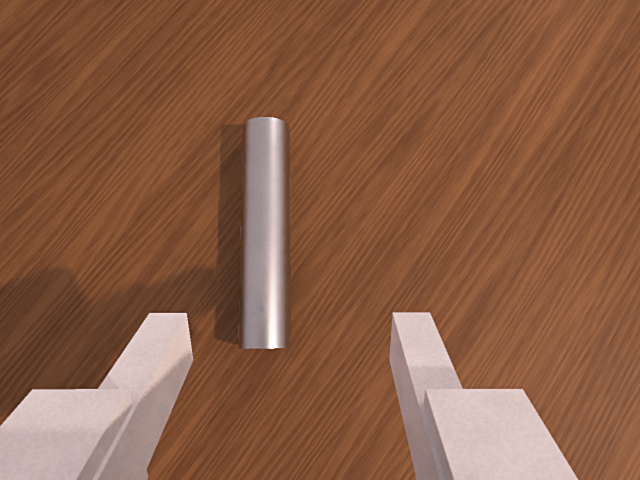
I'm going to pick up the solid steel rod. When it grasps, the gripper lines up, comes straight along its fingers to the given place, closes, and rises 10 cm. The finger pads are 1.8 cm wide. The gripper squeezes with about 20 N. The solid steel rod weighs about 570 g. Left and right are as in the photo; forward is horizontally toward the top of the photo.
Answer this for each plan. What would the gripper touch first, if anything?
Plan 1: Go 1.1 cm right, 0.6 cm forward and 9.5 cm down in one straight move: The solid steel rod
